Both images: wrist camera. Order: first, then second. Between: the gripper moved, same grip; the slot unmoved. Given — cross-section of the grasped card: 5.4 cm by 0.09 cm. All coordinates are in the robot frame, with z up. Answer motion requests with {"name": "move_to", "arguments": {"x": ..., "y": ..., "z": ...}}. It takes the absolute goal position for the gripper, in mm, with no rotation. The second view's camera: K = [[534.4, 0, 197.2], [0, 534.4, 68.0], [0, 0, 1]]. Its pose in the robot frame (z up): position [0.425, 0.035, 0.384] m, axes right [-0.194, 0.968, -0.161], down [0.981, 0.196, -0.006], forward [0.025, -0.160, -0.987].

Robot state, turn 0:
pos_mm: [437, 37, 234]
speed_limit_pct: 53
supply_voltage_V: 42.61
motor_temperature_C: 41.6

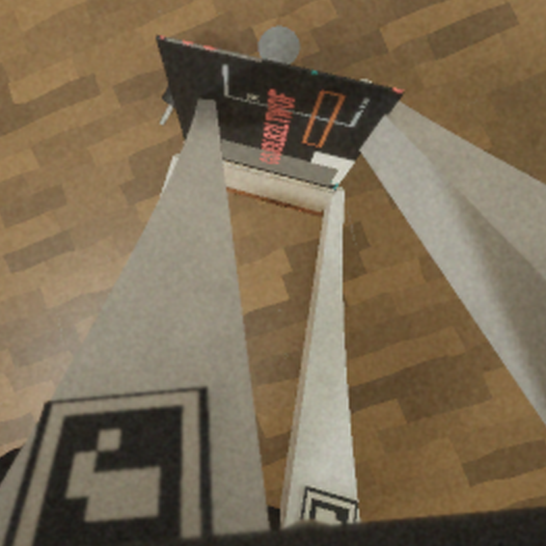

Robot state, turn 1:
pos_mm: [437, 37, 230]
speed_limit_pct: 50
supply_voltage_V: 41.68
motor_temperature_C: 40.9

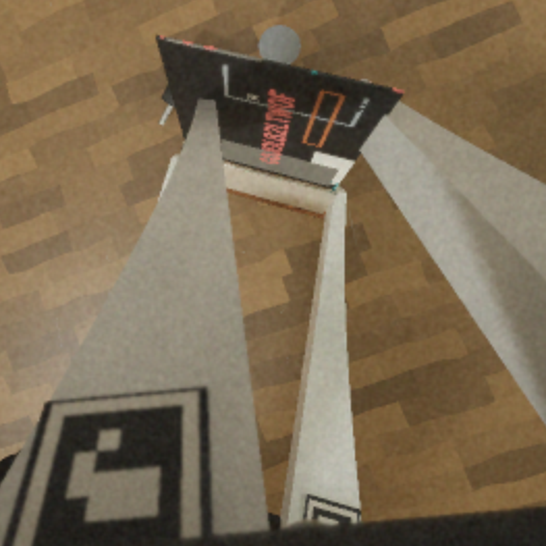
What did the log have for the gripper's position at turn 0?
[437, 37, 234]
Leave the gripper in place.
{"name": "move_to", "arguments": {"x": 437, "y": 37, "z": 230}}
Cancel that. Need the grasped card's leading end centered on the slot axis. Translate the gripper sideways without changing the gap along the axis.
{"name": "move_to", "arguments": {"x": 437, "y": 37, "z": 230}}
